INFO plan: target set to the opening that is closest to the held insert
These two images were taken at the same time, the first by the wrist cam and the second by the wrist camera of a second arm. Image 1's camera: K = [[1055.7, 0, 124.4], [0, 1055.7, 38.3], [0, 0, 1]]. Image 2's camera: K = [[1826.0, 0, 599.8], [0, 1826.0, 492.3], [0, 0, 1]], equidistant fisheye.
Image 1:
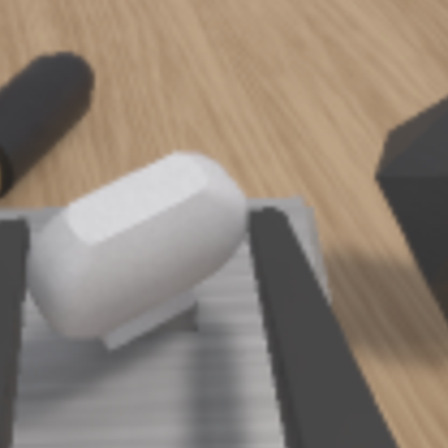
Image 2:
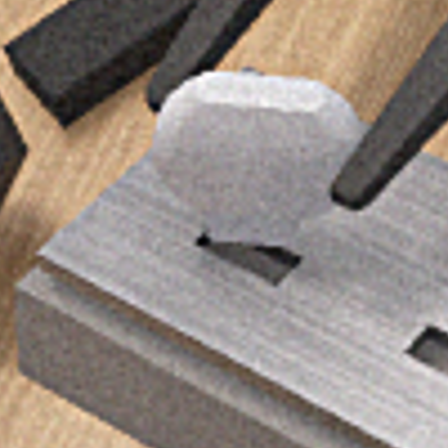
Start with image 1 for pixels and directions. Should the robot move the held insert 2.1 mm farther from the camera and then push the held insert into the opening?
Not yet. Turn the held insert 29° clockwise, as seen from its rear end. Then make that move, and guide it straight in.
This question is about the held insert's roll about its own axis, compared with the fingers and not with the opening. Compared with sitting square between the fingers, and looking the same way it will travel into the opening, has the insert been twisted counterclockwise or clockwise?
counterclockwise
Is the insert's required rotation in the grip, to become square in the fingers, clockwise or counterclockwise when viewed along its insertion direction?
Clockwise
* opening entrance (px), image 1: [141, 310]
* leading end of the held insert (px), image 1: [142, 314]
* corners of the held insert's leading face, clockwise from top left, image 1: [93, 322], [171, 280], [190, 307], [111, 350]
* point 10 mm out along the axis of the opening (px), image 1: [140, 274]
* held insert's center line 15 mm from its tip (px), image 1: [139, 257]
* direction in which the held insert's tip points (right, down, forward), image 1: [0.03, 0.70, 0.71]
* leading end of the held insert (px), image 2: [256, 232]
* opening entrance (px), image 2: [248, 250]
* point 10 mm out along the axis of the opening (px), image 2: [249, 204]
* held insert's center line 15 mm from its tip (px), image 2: [258, 161]
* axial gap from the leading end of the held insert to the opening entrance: 2.5 mm
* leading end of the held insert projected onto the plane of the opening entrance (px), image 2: [255, 243]
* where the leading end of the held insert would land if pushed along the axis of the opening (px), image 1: [142, 323]
